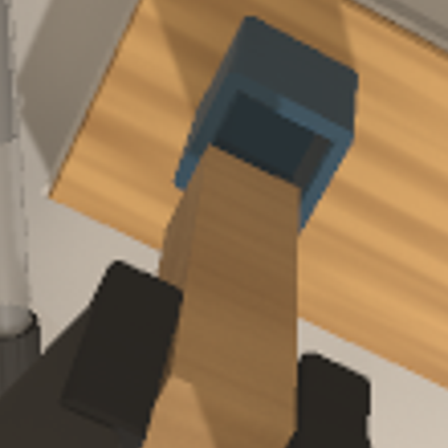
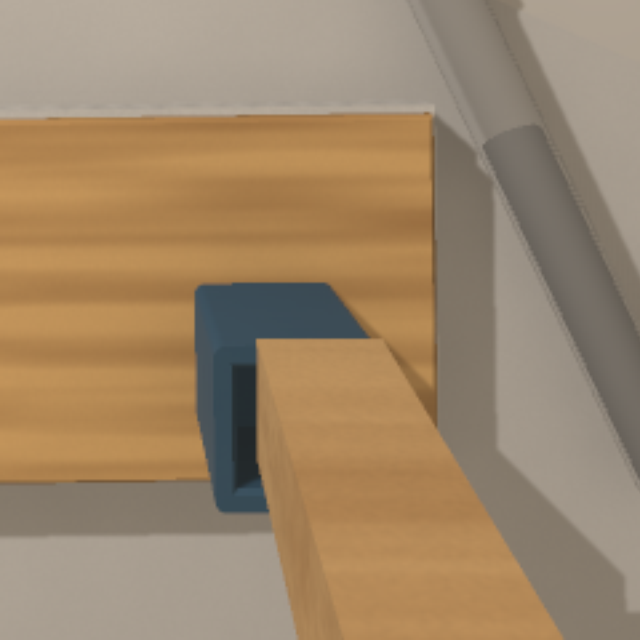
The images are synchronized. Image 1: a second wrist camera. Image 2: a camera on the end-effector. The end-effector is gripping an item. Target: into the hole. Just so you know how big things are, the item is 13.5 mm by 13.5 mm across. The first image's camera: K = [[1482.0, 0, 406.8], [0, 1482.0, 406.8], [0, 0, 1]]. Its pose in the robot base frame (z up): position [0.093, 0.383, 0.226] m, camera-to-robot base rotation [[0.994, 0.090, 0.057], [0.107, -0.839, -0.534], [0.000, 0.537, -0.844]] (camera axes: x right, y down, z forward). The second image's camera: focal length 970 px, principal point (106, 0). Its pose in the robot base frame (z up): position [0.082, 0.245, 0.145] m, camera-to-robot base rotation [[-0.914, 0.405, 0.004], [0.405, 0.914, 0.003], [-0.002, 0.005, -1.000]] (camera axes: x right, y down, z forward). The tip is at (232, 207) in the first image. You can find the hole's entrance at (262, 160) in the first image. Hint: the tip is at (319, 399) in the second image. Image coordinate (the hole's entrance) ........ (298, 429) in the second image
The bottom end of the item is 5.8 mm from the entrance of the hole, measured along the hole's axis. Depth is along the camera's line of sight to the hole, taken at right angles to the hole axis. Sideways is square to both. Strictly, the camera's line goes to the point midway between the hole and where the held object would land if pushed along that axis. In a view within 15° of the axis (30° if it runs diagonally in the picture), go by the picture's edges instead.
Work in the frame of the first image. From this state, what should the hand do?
Tilt the item's rear end 3° to the left and 3° further from the camera, pivoting on its tip. Shift the item 3 mm to the right and 5 mm nearer to the camera. Then guide it straight in.
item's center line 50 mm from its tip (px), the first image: (211, 389)
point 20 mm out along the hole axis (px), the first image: (249, 222)
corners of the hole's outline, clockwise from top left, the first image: (239, 94), (331, 142), (285, 222), (195, 178)
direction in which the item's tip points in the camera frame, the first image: [-0.06, -0.51, 0.86]
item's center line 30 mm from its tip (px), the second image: (389, 580)
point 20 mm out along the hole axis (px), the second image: (339, 523)
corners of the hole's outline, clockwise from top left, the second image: (236, 369), (358, 367), (359, 488), (238, 490)
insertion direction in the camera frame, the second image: [0.00, 0.00, 1.00]
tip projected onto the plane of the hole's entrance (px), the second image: (308, 378)
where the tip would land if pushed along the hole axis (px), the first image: (236, 190)

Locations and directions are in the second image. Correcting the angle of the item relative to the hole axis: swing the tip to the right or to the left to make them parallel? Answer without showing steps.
left

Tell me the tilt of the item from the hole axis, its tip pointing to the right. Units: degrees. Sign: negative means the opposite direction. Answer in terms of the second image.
3
